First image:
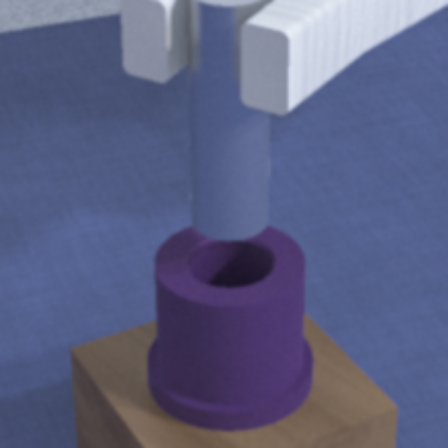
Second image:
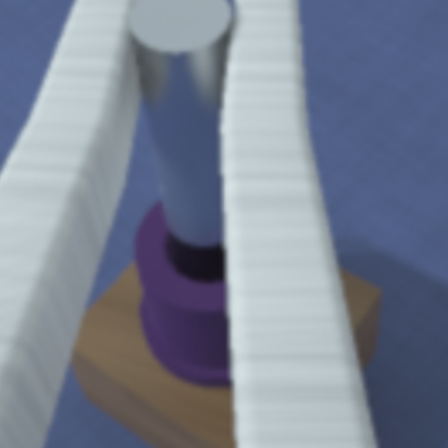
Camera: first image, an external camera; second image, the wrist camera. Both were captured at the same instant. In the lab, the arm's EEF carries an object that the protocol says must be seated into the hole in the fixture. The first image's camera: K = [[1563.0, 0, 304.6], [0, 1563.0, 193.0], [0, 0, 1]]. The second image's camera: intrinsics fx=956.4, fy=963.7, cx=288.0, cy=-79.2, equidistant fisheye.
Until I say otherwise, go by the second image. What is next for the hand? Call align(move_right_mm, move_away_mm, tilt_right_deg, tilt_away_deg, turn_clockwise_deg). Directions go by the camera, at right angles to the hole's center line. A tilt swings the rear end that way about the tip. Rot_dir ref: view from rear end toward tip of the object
align(0.0, -0.3, 0, 0, 0)
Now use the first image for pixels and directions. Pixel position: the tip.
(229, 218)
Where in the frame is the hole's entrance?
(229, 261)
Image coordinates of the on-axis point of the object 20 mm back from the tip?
(229, 121)
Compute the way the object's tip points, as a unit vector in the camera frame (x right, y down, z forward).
[-0.02, 0.85, 0.53]
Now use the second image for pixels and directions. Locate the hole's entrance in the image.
(210, 243)
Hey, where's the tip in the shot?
(206, 211)
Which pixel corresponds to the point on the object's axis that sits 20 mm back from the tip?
(195, 135)
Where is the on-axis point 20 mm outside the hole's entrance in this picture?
(201, 174)
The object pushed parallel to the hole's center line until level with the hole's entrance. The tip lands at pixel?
(210, 242)
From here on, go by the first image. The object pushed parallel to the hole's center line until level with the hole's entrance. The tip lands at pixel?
(229, 261)
